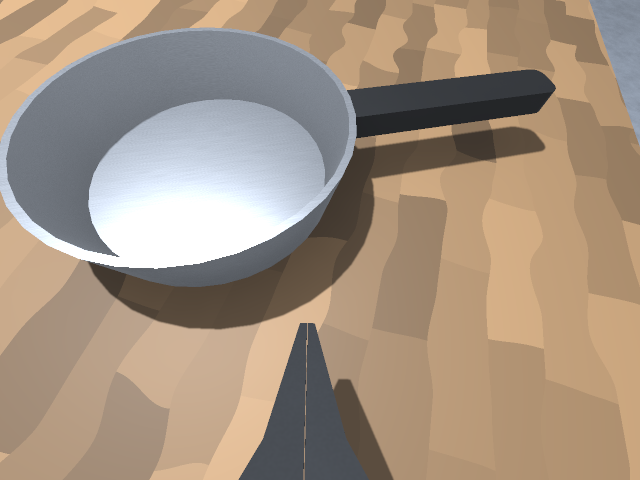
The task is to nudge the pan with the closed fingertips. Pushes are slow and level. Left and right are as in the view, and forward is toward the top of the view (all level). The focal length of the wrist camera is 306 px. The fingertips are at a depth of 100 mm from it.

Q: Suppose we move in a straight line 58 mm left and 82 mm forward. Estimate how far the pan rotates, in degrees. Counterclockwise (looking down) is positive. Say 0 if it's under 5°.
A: -15
